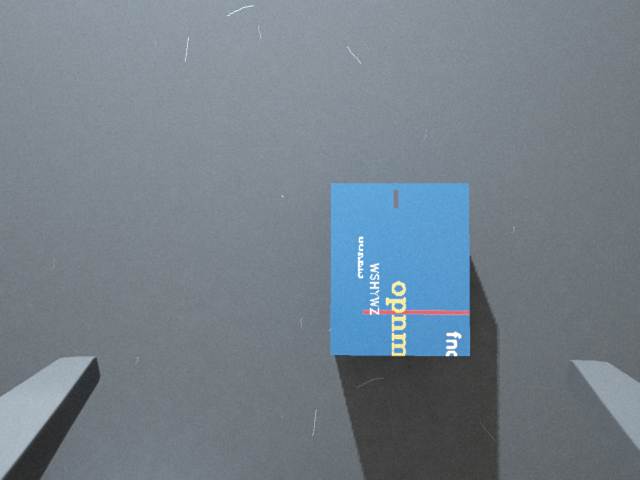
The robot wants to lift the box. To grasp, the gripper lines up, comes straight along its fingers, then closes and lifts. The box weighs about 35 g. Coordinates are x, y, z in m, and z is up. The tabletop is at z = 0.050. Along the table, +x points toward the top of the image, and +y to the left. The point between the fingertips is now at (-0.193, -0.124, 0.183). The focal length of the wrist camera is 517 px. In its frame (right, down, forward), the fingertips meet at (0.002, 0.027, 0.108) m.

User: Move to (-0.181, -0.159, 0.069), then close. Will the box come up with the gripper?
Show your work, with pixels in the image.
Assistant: Open fingertips: (298, 283) and (528, 284)
Their height above the table: 0.019 m
Way in: clear.
The fingers overlap it by 0.023 m from their tips.
Width at the pads: 0.054 m
Once gripped, the pads press on it head-on.
Weight: about 35 g
Center of mass: (393, 267)
The pads can hold that.
Answer: Yes.

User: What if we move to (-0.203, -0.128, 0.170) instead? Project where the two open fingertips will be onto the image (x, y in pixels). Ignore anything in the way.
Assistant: (136, 396) and (556, 400)

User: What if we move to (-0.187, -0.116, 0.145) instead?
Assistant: (130, 316) and (477, 318)
